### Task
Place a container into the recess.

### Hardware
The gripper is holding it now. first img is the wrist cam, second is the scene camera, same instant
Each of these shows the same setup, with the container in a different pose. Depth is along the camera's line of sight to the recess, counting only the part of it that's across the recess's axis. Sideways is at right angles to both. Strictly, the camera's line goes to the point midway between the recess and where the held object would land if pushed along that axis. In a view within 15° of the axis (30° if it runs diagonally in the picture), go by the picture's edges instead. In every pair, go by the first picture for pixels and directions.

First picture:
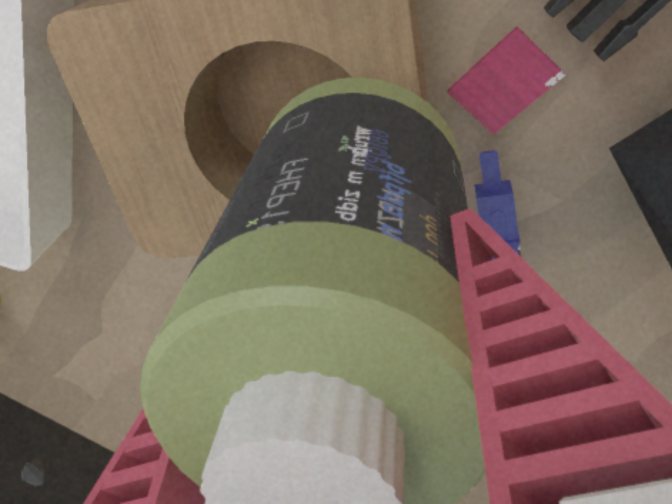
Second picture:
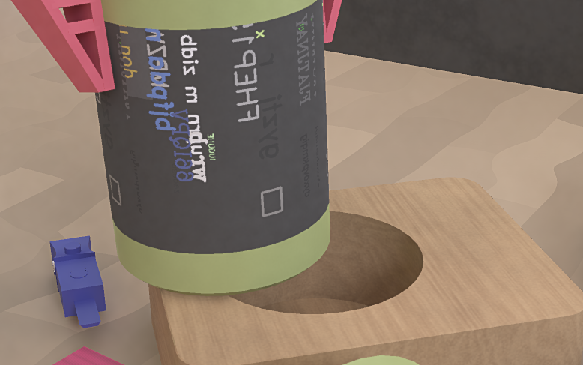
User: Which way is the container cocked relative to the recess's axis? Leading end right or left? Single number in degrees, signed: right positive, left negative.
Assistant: -1
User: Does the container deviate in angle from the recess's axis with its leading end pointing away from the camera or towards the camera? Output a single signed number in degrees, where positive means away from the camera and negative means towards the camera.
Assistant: 1

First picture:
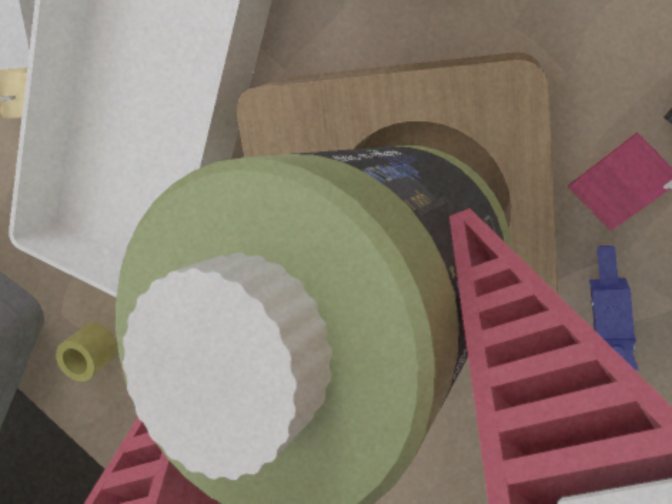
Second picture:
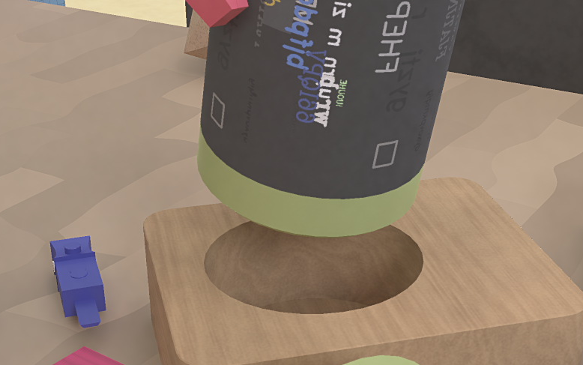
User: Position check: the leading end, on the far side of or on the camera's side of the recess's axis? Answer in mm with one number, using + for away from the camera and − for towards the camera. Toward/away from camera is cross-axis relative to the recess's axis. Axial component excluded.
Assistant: 3
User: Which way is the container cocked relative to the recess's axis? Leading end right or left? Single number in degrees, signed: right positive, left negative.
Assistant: 11
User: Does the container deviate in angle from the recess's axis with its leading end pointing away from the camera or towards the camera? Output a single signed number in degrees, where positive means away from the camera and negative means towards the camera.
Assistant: 8

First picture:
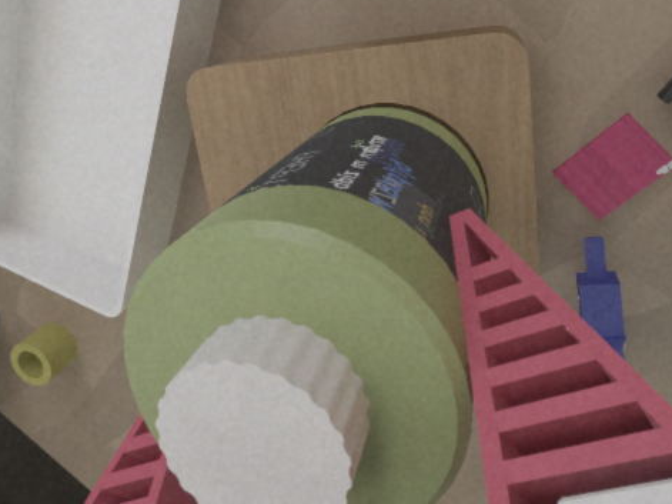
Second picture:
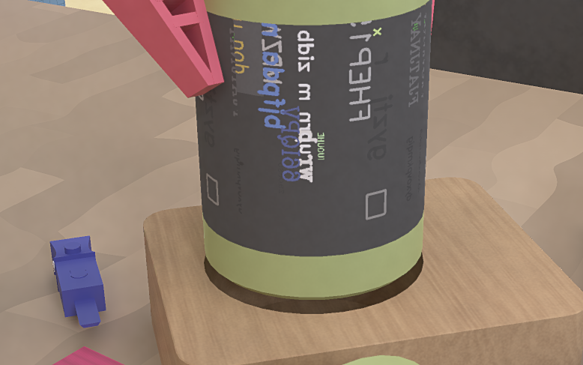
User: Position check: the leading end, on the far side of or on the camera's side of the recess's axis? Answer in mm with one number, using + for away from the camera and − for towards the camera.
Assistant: 0
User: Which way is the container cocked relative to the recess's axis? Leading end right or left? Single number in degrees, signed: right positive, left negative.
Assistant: 0
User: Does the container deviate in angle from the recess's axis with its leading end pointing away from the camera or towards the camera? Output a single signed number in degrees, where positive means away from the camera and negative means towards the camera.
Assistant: 0

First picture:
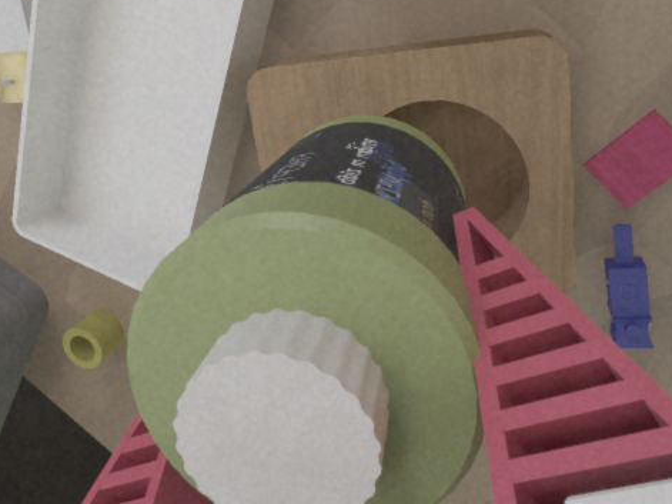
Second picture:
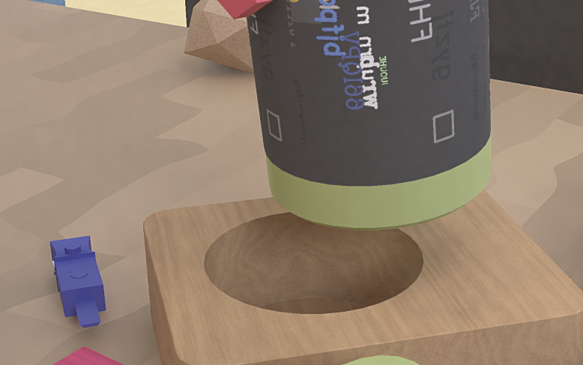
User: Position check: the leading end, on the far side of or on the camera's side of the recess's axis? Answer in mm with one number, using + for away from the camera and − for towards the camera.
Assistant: 8
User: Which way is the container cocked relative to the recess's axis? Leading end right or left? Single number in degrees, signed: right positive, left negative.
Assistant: -4
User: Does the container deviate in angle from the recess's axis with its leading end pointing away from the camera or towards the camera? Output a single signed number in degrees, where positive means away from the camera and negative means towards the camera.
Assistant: 4

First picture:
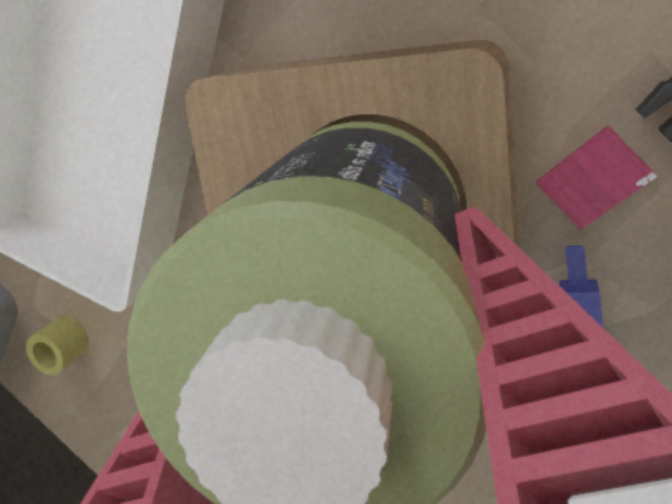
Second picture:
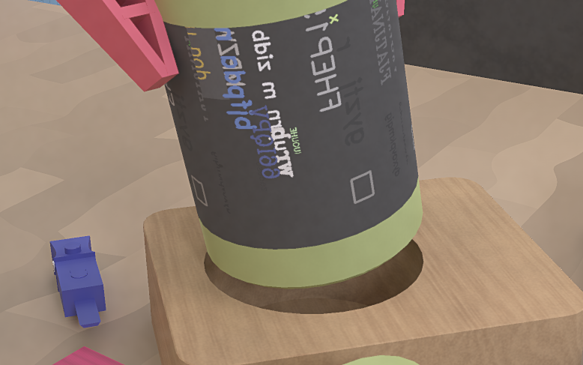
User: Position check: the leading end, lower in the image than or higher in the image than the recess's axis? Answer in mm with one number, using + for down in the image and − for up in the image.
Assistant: 0
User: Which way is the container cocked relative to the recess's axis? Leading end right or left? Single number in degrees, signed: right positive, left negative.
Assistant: -9
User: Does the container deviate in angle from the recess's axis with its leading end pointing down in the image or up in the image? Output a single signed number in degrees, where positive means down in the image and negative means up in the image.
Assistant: 5

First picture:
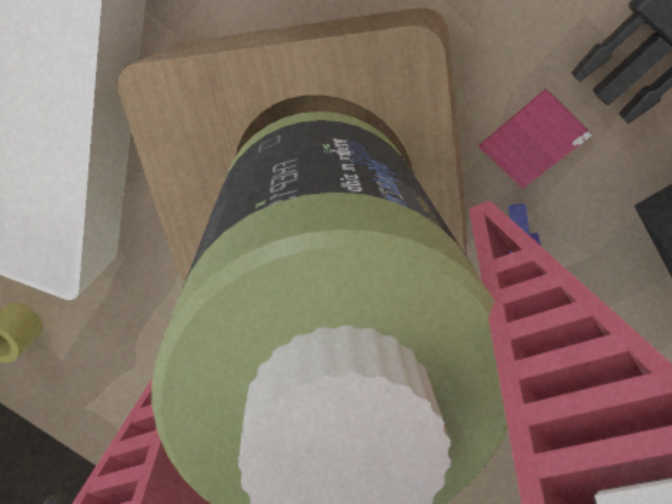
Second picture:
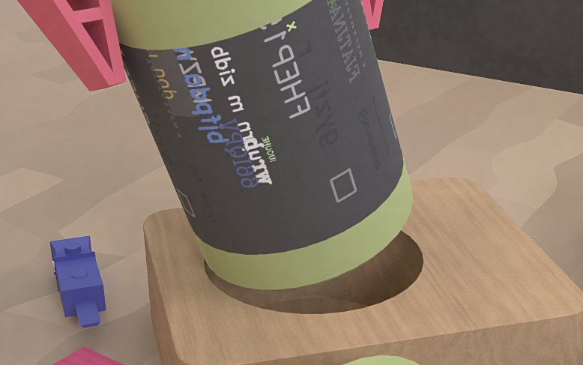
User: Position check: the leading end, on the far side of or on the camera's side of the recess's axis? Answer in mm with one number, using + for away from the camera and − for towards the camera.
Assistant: 2
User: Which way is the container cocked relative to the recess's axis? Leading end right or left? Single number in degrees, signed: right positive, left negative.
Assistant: -11
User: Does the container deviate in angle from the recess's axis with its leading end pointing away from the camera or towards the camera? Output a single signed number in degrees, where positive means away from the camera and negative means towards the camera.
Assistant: 14
